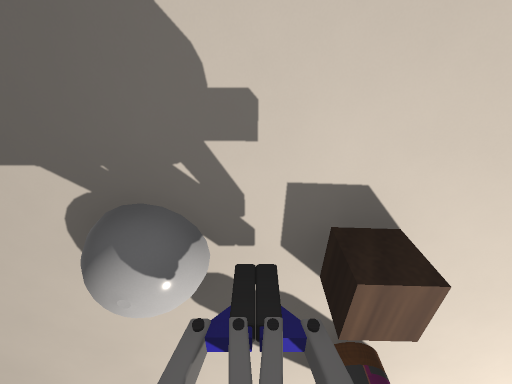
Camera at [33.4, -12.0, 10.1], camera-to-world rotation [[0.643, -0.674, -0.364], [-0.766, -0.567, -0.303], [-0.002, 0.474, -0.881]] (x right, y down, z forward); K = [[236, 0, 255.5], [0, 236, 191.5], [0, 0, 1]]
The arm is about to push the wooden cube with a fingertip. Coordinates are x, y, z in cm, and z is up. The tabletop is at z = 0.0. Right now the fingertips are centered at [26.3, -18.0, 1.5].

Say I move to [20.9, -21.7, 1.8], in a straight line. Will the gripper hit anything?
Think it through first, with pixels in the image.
Path of the gripper's tip: [255, 272] to [245, 351]
Height above the table: 1.5 cm to 1.8 cm
Nothing is in the way.
Answer: No.

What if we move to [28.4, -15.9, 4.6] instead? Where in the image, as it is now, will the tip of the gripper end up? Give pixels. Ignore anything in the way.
[248, 280]

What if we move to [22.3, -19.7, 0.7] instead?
[235, 311]

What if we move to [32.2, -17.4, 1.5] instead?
[337, 185]
